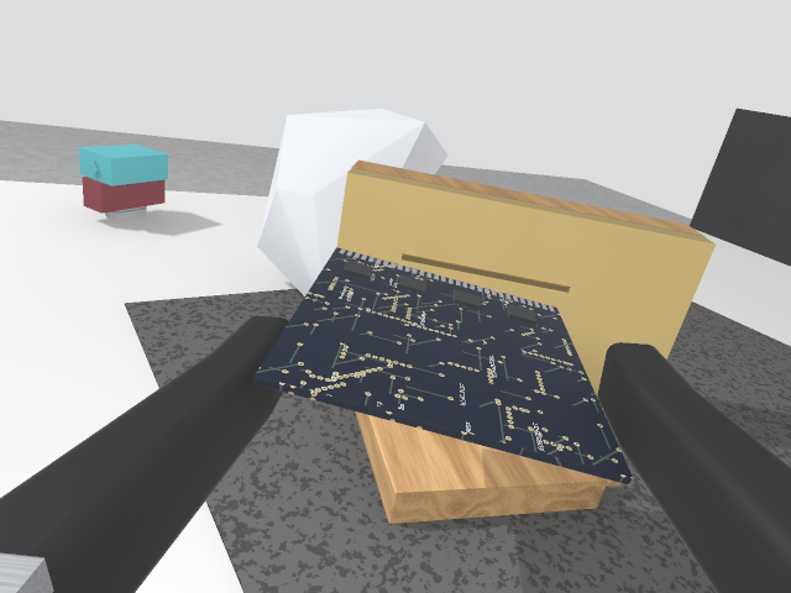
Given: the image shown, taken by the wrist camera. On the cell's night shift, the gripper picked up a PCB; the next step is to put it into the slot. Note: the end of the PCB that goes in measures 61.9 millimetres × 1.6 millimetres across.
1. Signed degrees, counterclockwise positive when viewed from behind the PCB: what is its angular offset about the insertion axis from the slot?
-4

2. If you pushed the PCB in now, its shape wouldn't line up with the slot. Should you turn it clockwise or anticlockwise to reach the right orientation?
Turn it anticlockwise.

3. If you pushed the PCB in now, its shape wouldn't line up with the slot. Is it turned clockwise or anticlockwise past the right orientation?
It's turned clockwise past it.

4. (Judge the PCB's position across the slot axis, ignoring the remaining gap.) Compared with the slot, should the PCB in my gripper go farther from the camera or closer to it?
It should go farther from the camera.

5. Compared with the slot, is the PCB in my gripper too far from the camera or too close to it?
It's too close to the camera.

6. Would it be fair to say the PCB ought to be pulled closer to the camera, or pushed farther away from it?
pushed

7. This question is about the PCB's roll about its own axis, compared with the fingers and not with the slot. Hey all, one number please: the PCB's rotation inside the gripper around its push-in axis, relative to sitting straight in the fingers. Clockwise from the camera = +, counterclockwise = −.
12°

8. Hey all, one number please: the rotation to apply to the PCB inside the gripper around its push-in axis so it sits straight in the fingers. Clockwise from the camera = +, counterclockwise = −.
-12°

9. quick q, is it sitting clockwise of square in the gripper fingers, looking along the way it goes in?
yes

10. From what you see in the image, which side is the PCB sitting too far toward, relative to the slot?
The left

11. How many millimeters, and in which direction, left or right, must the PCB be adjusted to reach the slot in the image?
12.3 mm, right
